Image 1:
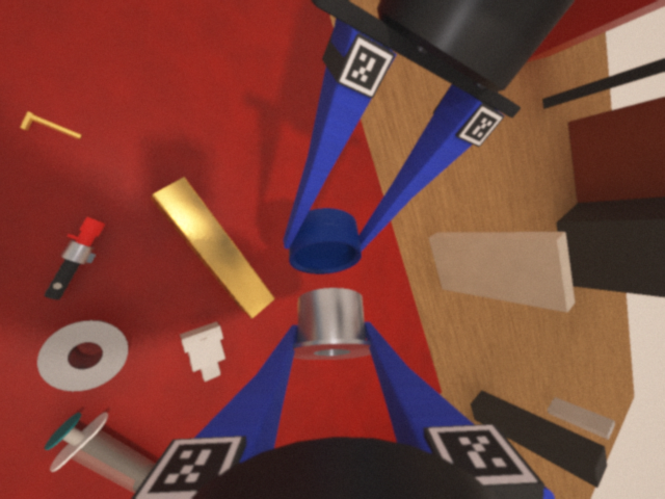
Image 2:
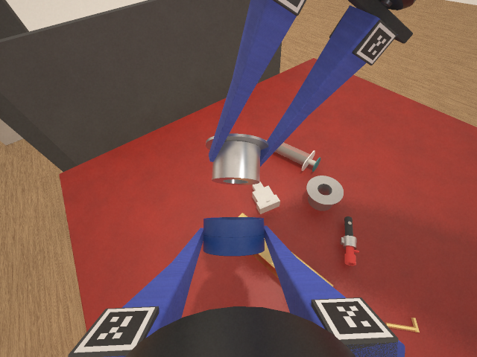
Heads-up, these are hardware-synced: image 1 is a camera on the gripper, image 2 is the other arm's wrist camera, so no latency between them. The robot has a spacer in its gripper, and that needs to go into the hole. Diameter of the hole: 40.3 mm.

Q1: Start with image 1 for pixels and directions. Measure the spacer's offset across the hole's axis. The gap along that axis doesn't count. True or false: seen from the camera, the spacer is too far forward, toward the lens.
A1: True
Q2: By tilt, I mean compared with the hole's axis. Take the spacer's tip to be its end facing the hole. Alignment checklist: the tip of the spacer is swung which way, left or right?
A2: right
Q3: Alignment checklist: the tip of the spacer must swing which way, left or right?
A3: left
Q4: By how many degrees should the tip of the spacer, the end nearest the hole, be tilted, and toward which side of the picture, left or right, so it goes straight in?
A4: 3° to the left
